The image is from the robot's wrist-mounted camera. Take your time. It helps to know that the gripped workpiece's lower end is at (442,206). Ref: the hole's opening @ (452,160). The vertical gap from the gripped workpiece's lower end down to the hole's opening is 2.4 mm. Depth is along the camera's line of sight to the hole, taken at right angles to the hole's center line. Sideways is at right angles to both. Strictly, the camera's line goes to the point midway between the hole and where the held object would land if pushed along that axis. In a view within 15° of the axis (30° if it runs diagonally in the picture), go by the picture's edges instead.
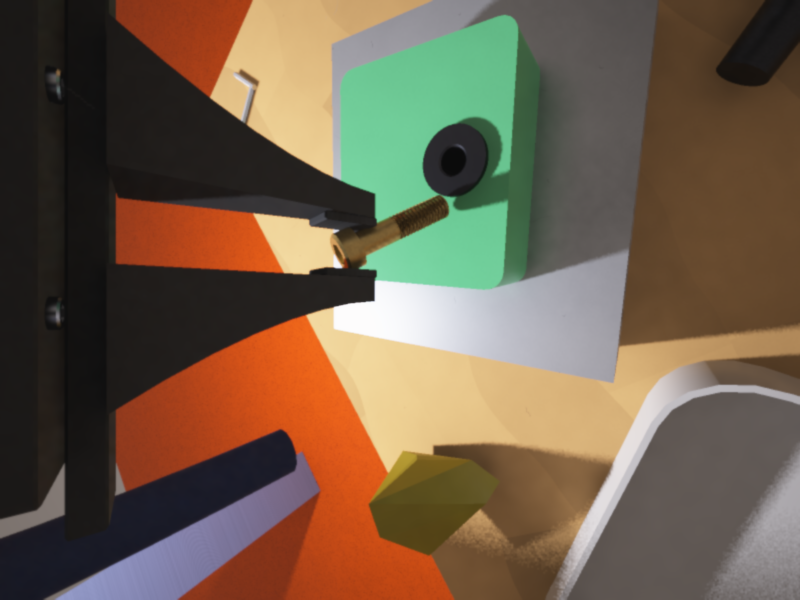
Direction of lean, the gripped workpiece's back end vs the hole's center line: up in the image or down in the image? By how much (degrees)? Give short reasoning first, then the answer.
Tip at (442,206)
30 mm back along its center line: (363,242)
If it were straight, that would be at (389,193)
The difference has a component of 60.6 px down in the image
At about 3.6 px/mm, that's 60.6 / 3.6 = 16.8 mm
Its back end leans asin(16.8 / 30) = 34° that way, so its tip points up in the image
=> 34° down
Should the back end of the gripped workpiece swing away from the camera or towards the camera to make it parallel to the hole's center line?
Towards
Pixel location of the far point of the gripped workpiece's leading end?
(435,200)
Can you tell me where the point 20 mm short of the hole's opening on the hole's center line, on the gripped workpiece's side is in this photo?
(421,144)
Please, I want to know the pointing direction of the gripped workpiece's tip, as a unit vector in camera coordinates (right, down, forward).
[0.83, -0.46, 0.32]
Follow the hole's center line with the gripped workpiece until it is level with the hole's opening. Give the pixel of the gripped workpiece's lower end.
(445,206)
